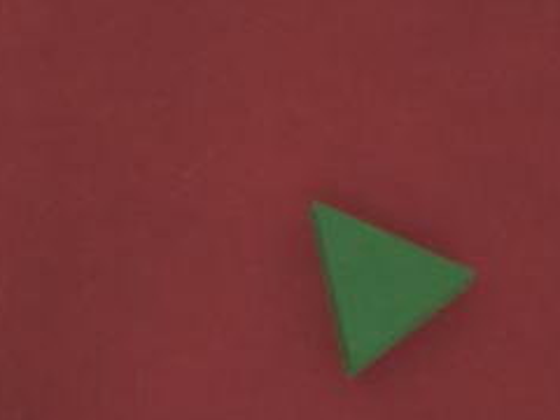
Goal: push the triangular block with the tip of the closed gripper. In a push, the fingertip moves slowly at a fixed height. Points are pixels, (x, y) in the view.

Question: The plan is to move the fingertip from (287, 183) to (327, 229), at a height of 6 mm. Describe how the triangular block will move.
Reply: It slides along with almost no turn.
